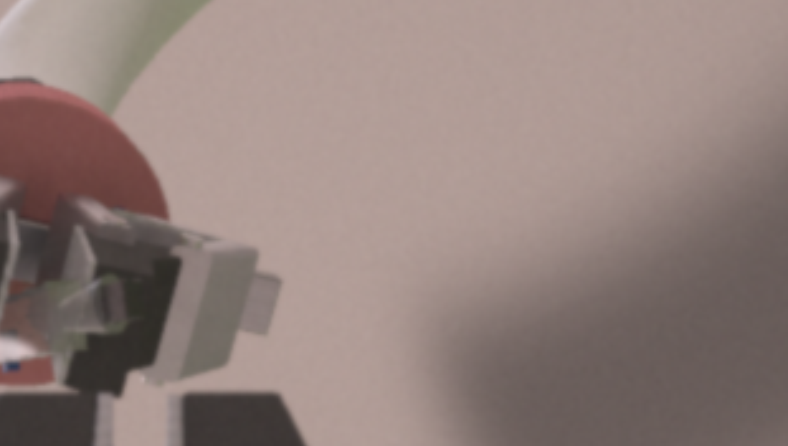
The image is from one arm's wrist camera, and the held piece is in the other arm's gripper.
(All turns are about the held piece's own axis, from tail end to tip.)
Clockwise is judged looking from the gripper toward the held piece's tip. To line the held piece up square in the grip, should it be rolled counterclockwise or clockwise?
counterclockwise
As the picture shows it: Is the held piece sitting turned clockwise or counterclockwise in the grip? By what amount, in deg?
counterclockwise, 18°
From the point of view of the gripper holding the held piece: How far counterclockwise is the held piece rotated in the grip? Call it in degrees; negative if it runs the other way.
-18
